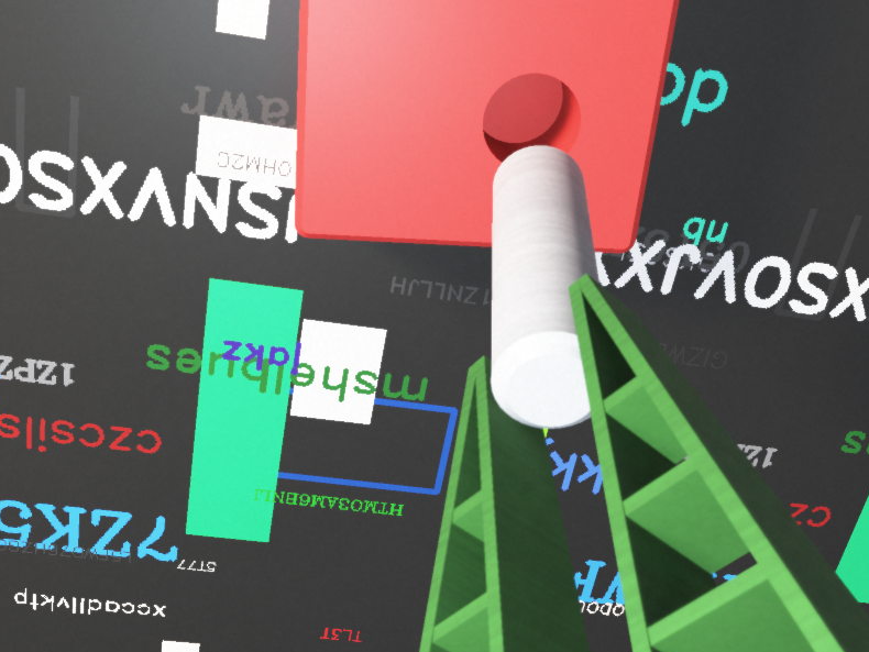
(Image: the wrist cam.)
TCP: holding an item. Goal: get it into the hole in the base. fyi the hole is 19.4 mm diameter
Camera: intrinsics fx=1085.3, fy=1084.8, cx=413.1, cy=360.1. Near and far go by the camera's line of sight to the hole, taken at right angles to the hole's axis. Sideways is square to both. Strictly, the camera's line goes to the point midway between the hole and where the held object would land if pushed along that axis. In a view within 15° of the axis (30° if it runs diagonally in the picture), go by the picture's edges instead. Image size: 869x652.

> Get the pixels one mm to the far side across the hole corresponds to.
4.9
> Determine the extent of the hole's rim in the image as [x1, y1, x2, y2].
[482, 73, 580, 170]
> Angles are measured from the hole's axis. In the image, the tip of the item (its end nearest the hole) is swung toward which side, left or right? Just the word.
right
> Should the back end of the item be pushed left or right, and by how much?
Right, 10°
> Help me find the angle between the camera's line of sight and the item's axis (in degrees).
26°
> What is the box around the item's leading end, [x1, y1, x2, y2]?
[504, 151, 572, 212]
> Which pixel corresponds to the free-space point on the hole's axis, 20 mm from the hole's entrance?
(549, 152)
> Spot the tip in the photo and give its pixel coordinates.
(538, 182)
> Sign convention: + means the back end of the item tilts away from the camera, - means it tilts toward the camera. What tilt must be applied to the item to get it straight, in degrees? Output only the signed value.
-3
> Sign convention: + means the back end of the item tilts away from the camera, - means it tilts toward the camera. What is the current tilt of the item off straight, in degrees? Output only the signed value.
+3
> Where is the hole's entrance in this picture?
(531, 123)
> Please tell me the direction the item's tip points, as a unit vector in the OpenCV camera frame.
[0.06, -0.58, 0.81]
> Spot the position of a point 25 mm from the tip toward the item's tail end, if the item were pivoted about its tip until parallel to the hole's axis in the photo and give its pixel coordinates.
(564, 234)
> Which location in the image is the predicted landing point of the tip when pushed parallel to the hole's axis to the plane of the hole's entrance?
(515, 138)
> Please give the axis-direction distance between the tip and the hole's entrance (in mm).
27.2 mm
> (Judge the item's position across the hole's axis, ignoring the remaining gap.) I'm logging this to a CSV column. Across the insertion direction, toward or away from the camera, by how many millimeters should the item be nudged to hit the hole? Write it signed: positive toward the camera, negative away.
1.2
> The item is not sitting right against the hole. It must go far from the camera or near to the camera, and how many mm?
Near to the camera, by 1.2 mm.
